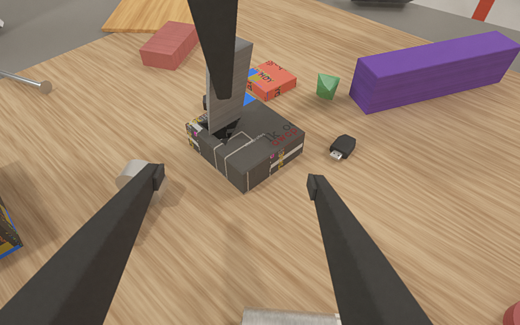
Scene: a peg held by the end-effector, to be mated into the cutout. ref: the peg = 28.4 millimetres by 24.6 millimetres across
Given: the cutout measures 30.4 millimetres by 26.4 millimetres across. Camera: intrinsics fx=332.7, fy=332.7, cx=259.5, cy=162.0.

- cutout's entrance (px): (221, 127)
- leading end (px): (219, 117)
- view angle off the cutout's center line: 48 degrees
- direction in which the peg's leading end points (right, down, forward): [-0.14, 0.42, 0.90]
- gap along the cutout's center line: 5 mm
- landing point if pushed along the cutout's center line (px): (219, 123)
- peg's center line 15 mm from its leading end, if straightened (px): (217, 101)
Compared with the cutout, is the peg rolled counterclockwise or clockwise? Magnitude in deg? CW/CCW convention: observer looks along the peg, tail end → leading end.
clockwise, 33 degrees
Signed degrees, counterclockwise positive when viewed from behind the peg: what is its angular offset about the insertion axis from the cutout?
-33
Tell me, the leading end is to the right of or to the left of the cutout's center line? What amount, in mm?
left, 1 mm
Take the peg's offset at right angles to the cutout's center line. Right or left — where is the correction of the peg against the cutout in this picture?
Right
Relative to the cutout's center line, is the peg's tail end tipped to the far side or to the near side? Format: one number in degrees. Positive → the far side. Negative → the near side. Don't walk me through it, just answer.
-17
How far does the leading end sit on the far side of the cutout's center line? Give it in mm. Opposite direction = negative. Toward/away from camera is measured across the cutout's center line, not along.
4
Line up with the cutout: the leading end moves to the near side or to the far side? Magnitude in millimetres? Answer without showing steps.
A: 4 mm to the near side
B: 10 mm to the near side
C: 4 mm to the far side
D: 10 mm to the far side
A
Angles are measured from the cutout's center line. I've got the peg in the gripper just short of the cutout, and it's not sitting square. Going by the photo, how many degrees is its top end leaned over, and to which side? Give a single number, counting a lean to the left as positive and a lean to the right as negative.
-5°
